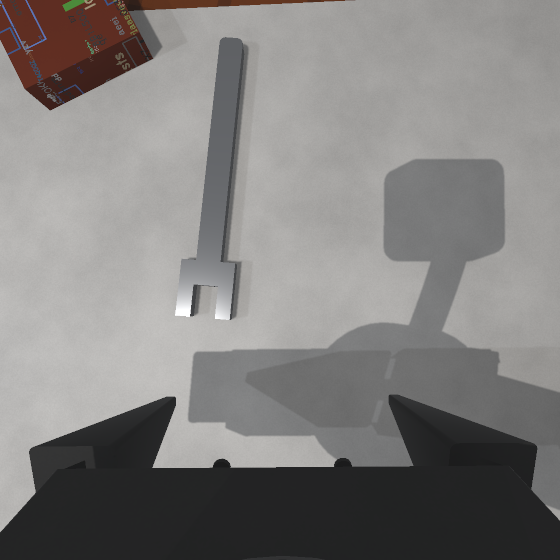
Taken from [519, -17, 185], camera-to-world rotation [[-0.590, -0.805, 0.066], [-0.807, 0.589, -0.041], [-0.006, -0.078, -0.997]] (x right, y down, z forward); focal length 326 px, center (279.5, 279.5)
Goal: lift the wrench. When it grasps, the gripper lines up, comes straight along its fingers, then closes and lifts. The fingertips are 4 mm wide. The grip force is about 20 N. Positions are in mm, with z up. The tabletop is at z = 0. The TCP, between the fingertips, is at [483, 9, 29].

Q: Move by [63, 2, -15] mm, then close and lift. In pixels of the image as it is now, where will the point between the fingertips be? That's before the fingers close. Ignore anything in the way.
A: [208, 294]

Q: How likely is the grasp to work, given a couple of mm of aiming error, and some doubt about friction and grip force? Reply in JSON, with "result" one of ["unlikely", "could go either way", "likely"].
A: {"result": "unlikely"}

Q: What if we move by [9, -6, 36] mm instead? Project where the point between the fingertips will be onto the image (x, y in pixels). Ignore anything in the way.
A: [279, 397]

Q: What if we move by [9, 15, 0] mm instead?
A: [244, 402]

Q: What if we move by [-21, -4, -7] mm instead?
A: [314, 426]

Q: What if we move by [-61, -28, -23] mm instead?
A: [393, 450]
